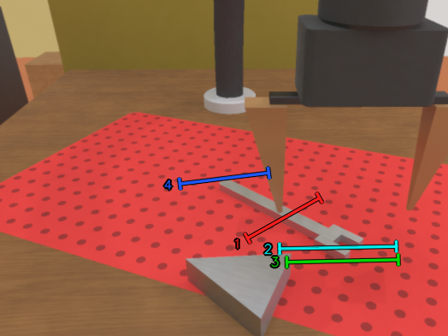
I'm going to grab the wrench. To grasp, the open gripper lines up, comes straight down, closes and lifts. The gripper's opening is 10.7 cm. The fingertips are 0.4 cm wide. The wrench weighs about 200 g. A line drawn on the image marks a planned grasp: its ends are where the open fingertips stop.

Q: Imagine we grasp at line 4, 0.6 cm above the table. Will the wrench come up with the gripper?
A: No.
